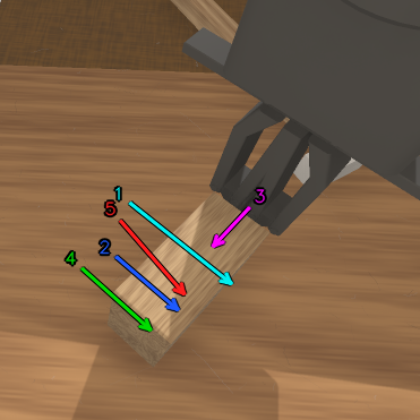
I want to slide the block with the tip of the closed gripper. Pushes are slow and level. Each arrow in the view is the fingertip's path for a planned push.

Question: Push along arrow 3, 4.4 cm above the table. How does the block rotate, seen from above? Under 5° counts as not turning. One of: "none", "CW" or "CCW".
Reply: none
